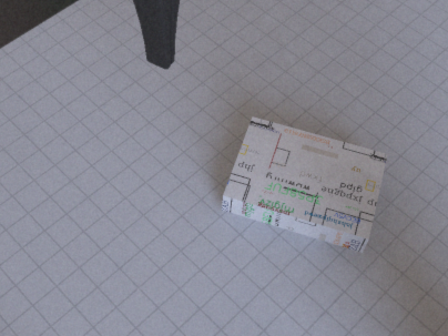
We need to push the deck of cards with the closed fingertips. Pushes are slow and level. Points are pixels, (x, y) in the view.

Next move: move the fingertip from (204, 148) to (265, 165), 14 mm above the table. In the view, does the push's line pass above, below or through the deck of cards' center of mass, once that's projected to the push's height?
Through it

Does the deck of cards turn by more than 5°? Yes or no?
No
